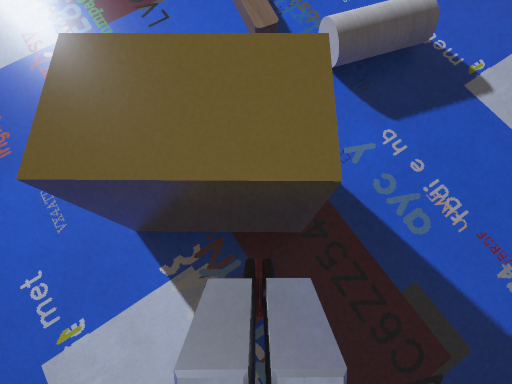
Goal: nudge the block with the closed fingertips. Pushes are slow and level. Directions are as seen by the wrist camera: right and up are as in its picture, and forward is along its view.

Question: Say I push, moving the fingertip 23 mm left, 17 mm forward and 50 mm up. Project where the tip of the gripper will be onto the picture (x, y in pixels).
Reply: [215, 170]

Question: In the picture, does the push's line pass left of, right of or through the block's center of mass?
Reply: Through it

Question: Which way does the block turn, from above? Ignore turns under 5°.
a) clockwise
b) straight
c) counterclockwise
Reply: b

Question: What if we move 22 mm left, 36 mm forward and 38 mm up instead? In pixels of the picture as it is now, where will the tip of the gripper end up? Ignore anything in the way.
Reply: [221, 193]

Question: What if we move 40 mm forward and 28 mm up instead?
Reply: [258, 209]

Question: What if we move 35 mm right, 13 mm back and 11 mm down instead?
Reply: [344, 312]

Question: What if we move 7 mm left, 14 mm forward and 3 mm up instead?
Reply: [246, 262]

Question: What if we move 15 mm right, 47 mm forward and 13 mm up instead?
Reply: [282, 233]

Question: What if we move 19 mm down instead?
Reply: [259, 316]

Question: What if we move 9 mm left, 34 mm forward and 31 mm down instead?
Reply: [242, 311]
